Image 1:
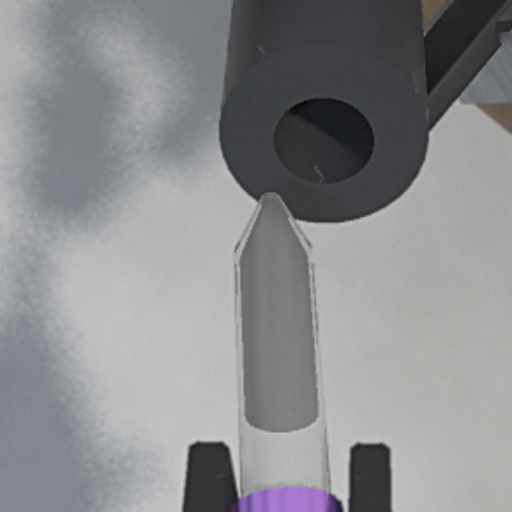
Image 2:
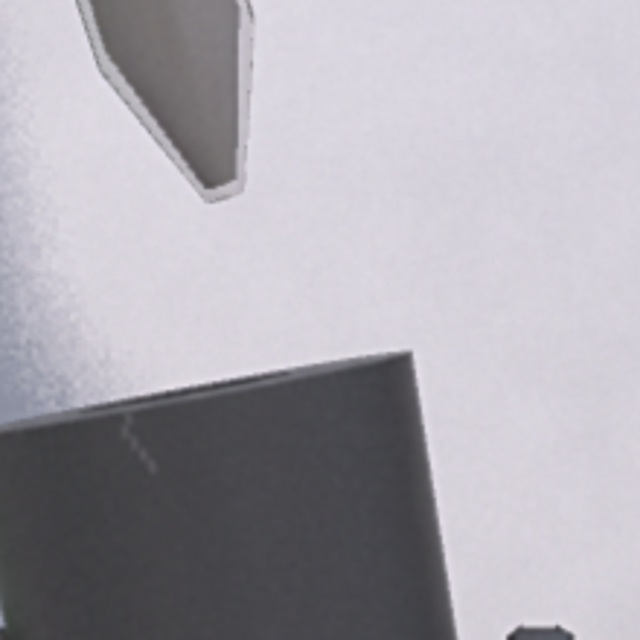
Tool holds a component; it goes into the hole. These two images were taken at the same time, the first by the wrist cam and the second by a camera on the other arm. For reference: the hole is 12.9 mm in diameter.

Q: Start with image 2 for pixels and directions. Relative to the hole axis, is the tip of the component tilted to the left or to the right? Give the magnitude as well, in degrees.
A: Right, 7.4°

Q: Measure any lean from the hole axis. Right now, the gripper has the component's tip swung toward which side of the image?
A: Right

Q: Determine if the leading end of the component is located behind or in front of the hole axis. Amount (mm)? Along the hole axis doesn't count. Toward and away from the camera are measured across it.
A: Behind, 4.5 mm

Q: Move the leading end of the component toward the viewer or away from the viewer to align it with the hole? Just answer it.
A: Toward

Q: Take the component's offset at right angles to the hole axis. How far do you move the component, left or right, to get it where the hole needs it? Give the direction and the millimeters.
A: 4.5 mm left

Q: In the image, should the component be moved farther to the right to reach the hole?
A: No

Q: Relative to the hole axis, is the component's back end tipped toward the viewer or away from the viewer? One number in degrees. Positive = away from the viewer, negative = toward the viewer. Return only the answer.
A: 0.9
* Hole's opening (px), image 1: x=323, y=142
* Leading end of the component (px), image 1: x=270, y=199
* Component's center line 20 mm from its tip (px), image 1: x=277, y=335
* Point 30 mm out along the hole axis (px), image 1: x=319, y=322
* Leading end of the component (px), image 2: x=225, y=197
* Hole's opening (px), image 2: x=186, y=392
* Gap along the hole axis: 10.4 mm
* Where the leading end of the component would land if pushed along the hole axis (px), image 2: x=259, y=376
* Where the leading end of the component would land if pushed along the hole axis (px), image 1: x=274, y=141
